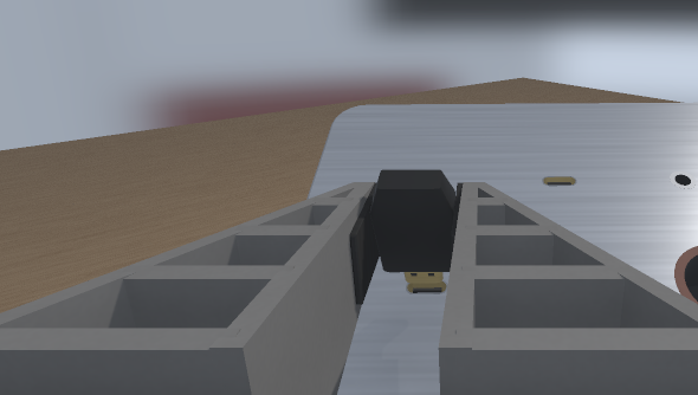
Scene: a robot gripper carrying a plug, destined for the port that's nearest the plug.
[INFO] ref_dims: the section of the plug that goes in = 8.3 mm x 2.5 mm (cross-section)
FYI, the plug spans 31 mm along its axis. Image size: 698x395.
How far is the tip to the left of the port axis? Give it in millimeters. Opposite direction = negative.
0.3

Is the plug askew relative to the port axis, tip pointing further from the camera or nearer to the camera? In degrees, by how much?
further, 2 degrees

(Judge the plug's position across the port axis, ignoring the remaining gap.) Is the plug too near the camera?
Yes

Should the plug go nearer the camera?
No

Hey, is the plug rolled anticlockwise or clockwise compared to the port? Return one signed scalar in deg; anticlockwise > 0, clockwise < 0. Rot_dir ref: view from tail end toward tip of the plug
-1

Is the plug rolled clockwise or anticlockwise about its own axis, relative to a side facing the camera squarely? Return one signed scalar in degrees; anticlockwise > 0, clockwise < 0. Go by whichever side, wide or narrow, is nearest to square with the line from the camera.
-12
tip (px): [424, 278]
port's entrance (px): [426, 287]
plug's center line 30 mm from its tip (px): [410, 183]
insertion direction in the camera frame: [0.00, 0.76, 0.66]
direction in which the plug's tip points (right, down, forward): [0.00, 0.73, 0.68]
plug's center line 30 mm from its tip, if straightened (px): [412, 179]
